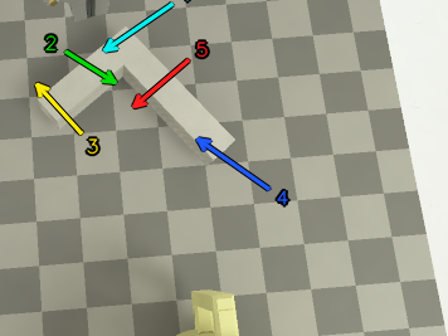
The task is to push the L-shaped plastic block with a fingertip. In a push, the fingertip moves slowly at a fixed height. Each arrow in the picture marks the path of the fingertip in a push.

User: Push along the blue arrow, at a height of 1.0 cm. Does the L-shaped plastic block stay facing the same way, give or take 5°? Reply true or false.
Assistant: true
